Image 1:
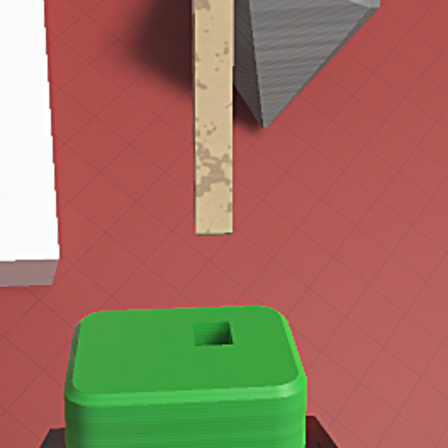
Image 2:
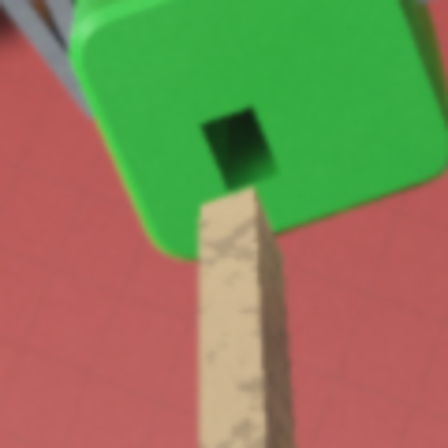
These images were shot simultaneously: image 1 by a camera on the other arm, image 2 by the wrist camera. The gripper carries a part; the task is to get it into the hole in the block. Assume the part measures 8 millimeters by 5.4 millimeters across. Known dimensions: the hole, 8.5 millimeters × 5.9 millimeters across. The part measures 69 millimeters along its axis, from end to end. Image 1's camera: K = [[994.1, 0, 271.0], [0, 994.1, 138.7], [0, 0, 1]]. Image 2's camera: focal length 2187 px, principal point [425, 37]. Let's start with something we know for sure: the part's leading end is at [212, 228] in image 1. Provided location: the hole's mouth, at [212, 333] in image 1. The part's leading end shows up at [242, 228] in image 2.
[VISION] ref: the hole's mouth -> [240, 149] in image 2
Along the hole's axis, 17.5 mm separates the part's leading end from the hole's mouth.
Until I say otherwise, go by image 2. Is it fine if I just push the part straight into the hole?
Yes. It's lined up and straight, so slide it straight in.
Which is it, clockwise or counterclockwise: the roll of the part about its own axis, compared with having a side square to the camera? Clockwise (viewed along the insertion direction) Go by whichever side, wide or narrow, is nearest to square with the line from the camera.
counterclockwise
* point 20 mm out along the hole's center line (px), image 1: [212, 212]
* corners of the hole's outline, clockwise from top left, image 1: [192, 323], [229, 321], [233, 344], [194, 346]
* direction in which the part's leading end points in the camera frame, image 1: [-0.01, 0.97, 0.23]
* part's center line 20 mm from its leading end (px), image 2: [245, 336]
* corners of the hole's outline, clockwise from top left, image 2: [198, 124], [252, 105], [281, 174], [228, 192]
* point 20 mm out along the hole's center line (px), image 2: [242, 241]
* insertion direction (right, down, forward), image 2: [-0.09, -0.39, 0.92]
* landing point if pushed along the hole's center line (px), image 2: [240, 149]
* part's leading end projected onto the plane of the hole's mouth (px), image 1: [212, 333]
